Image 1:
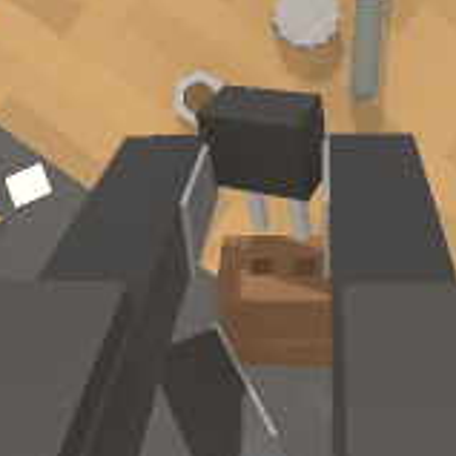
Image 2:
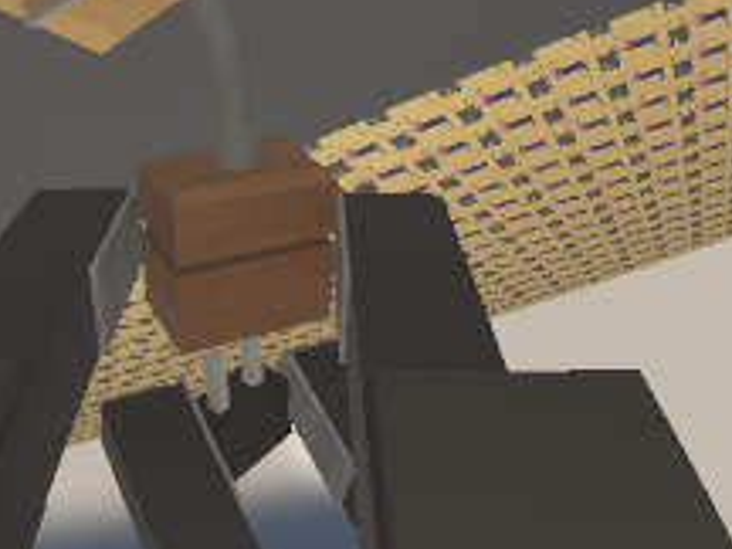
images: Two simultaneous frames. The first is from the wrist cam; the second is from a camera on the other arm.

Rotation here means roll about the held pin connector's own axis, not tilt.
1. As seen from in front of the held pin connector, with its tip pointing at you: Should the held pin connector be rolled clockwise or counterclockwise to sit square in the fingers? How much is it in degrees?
clockwise, 21.9 degrees

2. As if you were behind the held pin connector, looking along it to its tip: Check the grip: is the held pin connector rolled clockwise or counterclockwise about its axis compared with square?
clockwise

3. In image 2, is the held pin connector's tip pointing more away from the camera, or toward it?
toward

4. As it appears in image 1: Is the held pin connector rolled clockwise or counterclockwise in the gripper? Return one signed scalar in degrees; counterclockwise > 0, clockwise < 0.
-21.9
